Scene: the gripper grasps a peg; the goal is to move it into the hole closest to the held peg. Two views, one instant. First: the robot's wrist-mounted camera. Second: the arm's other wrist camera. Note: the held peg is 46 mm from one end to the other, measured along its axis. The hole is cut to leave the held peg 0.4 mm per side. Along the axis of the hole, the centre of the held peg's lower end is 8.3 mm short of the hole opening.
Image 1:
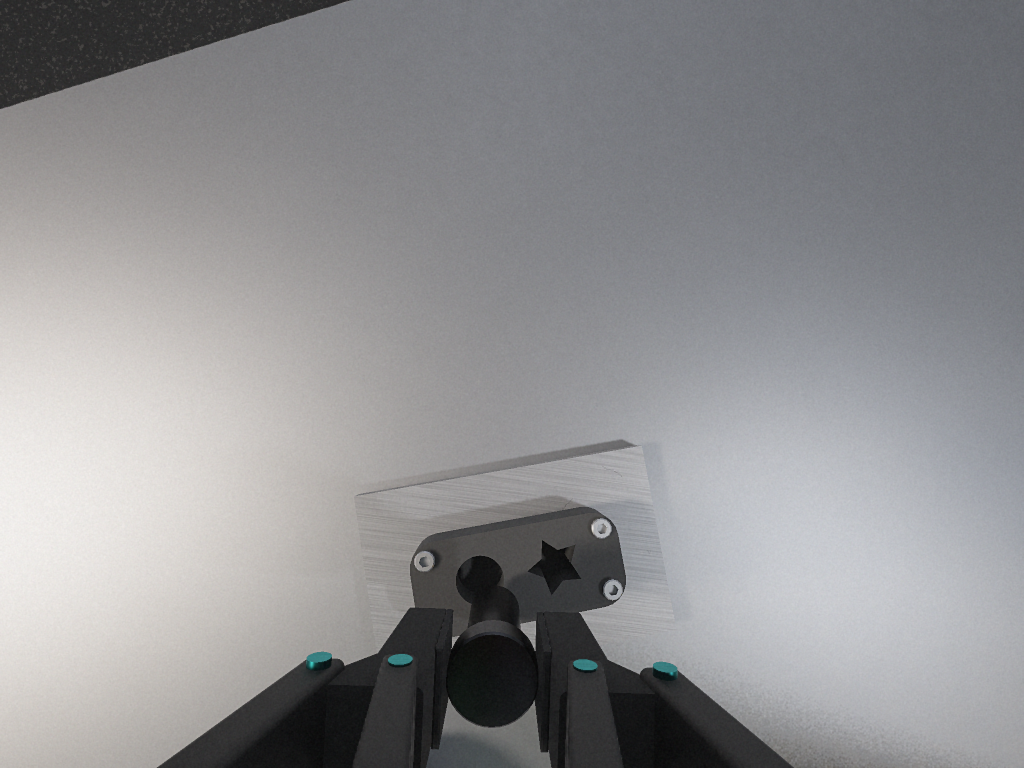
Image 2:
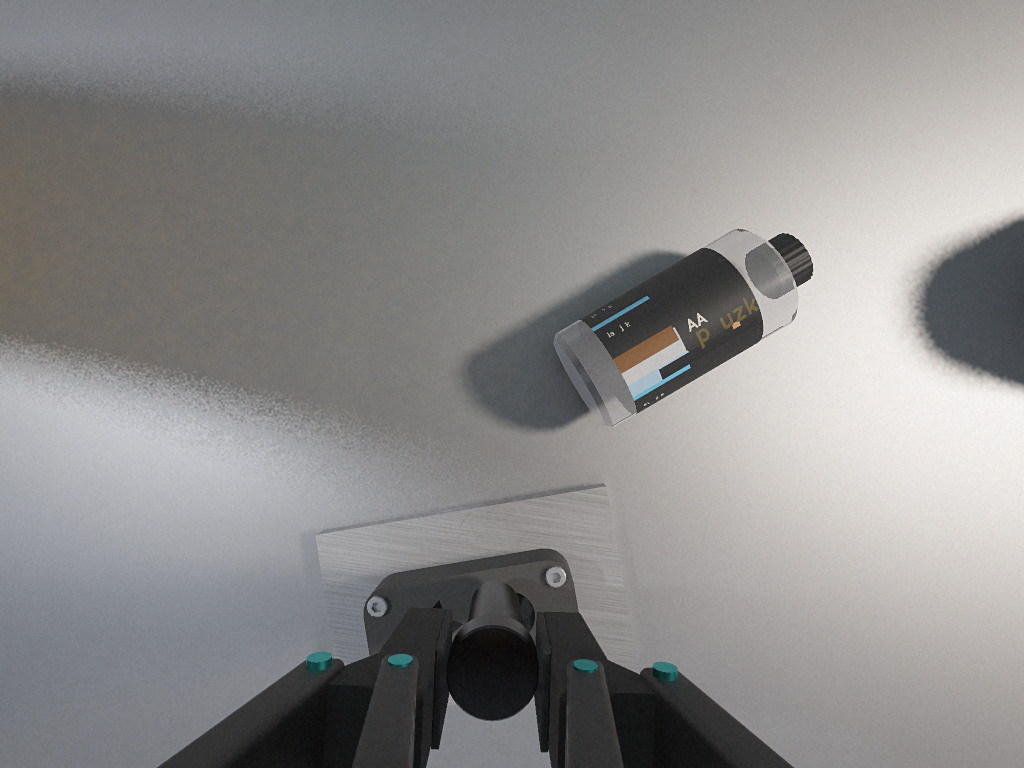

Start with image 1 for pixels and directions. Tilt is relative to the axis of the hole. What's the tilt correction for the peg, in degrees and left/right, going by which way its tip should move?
2.2° left

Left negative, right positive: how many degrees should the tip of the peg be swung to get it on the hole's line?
-2.2°

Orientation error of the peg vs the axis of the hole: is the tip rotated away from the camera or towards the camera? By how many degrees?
towards, 1.4°

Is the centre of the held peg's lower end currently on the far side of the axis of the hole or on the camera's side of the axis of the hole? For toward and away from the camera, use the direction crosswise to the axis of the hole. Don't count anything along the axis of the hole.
far side

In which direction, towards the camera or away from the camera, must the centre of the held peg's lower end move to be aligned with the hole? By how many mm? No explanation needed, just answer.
towards, 6.9 mm
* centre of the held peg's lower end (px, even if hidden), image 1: [495, 609]
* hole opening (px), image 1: [480, 580]
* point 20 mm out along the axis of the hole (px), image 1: [479, 598]
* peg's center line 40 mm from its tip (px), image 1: [492, 667]
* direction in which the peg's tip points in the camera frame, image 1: [-0.02, 0.06, 1.00]
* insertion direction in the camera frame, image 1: [-0.06, 0.09, 0.99]
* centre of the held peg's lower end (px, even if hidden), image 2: [495, 604]
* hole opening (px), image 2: [510, 616]
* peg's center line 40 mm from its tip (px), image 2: [493, 661]
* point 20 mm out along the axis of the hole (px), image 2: [509, 643]
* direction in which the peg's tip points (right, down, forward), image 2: [-0.02, 0.06, 1.00]
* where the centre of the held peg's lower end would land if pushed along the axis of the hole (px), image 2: [496, 595]
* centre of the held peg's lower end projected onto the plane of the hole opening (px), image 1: [494, 601]

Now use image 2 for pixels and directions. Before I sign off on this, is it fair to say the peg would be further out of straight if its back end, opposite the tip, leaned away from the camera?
No

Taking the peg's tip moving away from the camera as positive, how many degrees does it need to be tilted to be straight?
-1.7°
